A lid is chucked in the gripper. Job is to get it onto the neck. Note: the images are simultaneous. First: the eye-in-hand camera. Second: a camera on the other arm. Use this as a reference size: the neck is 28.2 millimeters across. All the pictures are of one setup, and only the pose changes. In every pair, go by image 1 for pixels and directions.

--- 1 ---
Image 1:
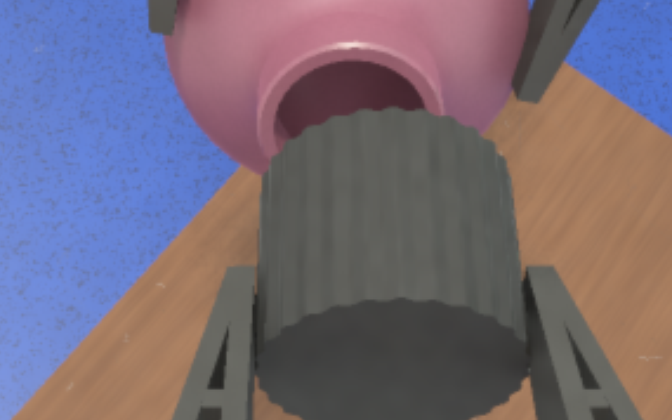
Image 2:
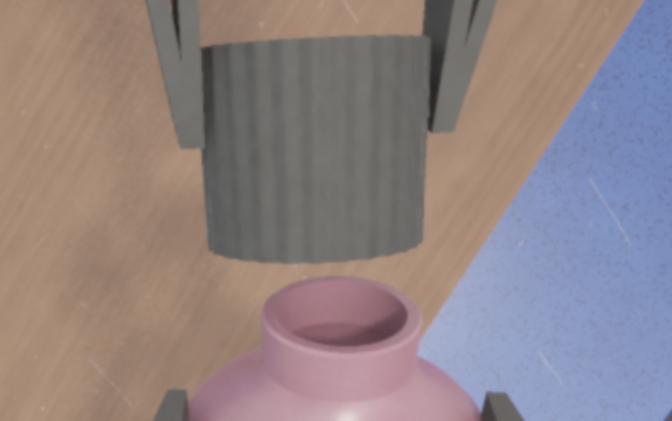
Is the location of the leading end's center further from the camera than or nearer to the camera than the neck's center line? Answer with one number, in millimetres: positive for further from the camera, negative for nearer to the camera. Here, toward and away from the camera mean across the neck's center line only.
3.5
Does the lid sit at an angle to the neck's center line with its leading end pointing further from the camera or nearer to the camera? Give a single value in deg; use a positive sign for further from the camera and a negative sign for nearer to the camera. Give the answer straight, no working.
-15
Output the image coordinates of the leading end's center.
(384, 194)
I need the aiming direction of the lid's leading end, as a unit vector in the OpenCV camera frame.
[0.01, -0.86, 0.51]

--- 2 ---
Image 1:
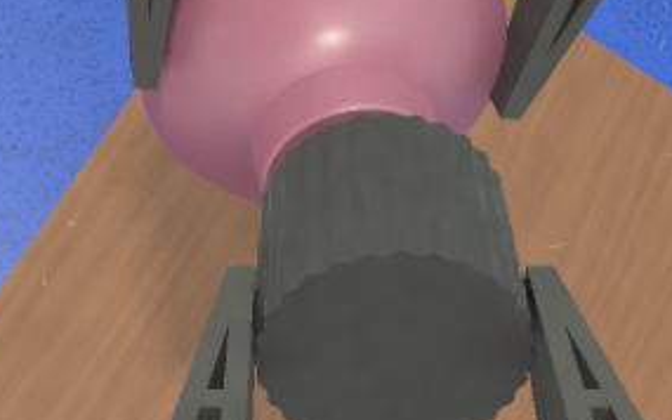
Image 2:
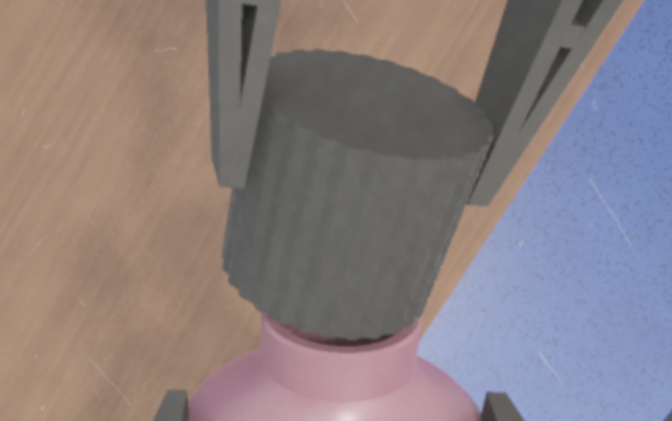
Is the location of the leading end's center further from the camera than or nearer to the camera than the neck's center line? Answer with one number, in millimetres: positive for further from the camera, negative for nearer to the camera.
1.9
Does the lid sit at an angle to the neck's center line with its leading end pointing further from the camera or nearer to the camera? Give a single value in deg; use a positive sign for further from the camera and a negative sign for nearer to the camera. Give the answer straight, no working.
10
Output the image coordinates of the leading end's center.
(382, 218)
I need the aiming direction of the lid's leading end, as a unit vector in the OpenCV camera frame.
[0.00, -0.70, 0.71]

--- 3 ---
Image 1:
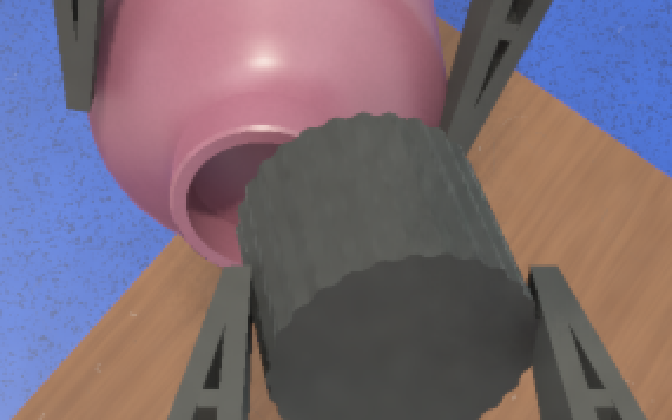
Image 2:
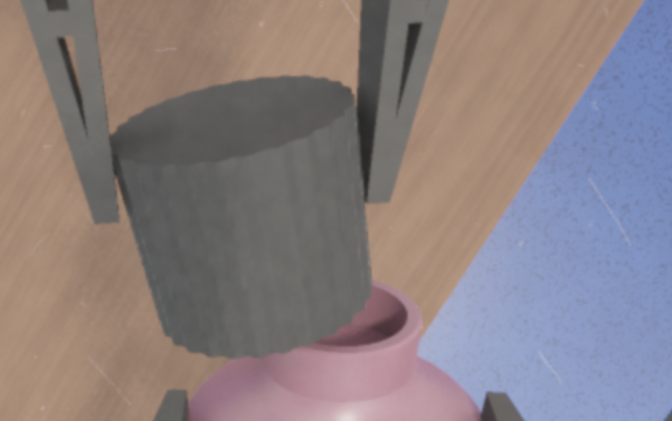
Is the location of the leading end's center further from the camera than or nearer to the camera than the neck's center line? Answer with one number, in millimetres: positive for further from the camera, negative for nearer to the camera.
-2.0
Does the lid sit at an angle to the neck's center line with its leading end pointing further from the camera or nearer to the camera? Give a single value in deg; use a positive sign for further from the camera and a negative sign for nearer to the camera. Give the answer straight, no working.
-1
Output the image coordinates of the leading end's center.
(357, 217)
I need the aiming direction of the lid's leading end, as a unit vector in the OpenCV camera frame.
[-0.17, -0.71, 0.69]

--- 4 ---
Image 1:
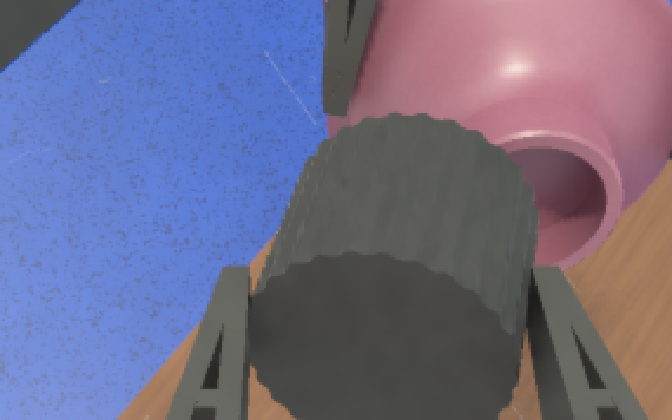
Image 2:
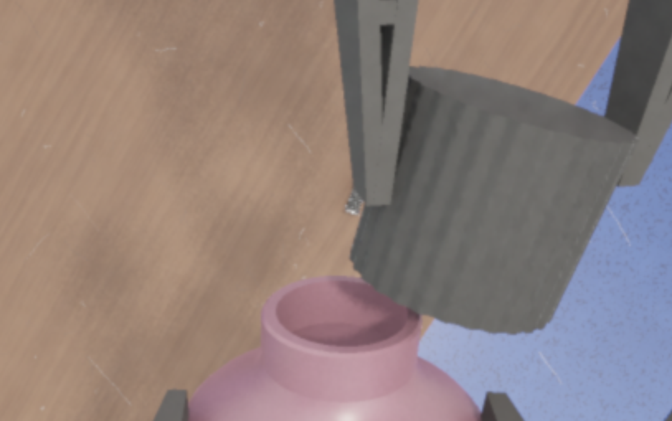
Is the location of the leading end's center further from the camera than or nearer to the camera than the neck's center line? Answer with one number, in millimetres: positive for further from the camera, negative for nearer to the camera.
-7.3
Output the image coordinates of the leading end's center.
(414, 218)
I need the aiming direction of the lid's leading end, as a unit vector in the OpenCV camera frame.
[0.23, -0.70, 0.68]
